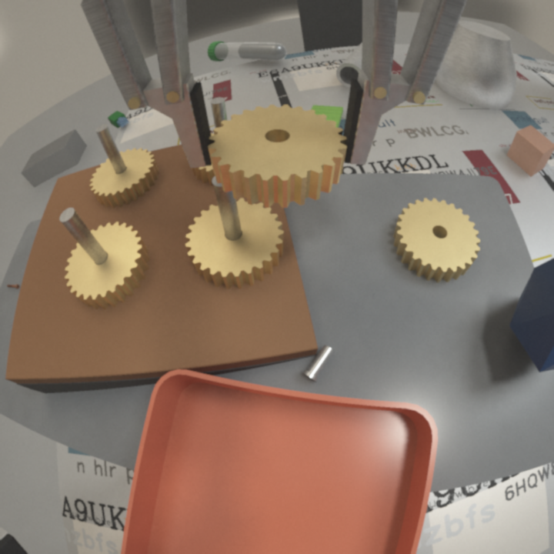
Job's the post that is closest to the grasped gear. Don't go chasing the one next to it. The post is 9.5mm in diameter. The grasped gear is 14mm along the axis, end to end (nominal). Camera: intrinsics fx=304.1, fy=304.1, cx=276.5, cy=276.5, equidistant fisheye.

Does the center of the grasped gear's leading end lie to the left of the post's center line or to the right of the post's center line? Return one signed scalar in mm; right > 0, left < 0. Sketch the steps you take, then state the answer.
Leading end at (277, 161), post at (222, 179)
Gap along the axis ≈ 9.0 mm
Pushed straight on, it lands at (278, 176)
Its miss has a component of 56.1 px right
Scale that way ≈ 2.21 px/mm
Offset = 56.1 / 2.21 = 25.4 mm
So: 25.4
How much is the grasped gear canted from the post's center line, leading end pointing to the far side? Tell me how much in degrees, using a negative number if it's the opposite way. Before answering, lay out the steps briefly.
If it were straight, the grasped gear would be seen about 52° from end-on
It's seen about 52° from end-on
Its tail end leans 52 - 52 = 0°
So: 0
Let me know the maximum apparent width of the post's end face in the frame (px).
21 px
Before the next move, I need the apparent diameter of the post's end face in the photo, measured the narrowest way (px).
13 px
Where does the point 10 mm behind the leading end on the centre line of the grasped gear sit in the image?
(277, 143)
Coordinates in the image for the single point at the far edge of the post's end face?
(222, 173)
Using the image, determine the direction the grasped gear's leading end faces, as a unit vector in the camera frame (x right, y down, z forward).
[0.02, 0.50, 0.87]
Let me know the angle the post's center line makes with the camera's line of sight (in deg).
49 degrees
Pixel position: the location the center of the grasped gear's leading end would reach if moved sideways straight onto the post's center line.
(219, 164)
